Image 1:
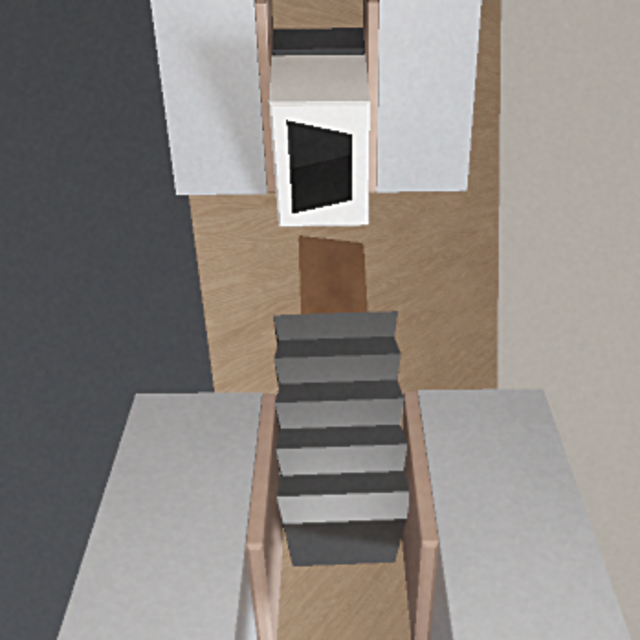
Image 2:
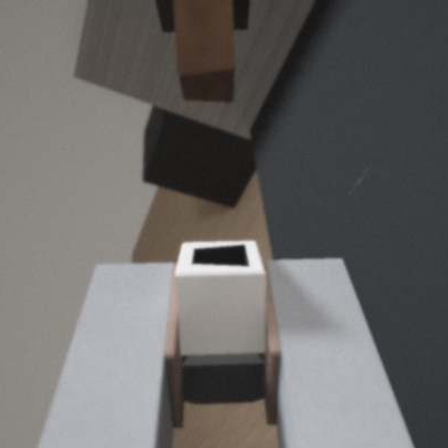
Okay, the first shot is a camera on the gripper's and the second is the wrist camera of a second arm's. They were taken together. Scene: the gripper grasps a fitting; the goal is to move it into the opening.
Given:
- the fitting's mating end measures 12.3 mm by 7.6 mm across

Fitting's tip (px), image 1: [331, 264]
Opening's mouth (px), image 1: [321, 168]
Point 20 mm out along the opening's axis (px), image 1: [322, 254]
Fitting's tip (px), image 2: [207, 88]
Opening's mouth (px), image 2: [220, 255]
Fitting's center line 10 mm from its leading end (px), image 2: [203, 14]
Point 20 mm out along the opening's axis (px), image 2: [216, 124]
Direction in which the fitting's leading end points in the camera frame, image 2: [0.05, 1.00, 0.07]
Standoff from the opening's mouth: 24.8 mm
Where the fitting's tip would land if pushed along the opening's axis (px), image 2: [213, 258]
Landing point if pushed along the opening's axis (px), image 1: [328, 155]
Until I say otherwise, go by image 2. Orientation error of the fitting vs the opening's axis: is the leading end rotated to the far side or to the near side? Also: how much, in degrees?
20 deg to the near side
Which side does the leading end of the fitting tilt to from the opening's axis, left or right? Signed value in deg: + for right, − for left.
1
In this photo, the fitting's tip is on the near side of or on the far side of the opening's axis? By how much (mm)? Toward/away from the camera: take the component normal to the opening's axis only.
1.9 mm to the near side
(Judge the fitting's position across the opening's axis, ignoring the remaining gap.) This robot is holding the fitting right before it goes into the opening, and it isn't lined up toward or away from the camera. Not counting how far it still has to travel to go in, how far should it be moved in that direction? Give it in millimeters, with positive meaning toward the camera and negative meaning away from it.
-1.9 mm
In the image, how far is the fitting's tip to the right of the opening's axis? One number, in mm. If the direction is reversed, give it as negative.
-1.1
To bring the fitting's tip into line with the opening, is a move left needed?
No
